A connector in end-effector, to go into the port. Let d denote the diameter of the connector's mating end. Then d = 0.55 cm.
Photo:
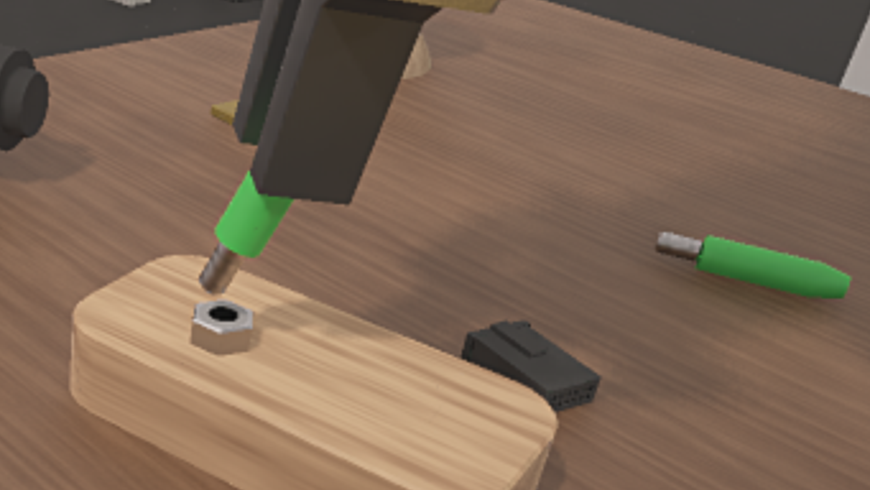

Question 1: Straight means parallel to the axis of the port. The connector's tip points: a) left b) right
a
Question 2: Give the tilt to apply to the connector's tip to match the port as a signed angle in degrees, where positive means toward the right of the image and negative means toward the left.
+21°
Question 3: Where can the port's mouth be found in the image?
[223, 314]
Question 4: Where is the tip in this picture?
[209, 287]
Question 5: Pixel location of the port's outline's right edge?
[239, 316]
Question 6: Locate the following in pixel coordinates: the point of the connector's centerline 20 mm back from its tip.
[262, 200]
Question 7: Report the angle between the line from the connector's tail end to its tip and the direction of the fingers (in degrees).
14°
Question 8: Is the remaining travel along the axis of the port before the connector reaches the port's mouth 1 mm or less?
no
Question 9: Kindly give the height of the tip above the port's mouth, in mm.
6 mm
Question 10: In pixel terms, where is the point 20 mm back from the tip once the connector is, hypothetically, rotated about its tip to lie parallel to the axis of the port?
[222, 185]
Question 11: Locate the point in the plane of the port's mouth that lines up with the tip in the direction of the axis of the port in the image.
[206, 316]
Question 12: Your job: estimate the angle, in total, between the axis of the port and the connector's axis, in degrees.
21°
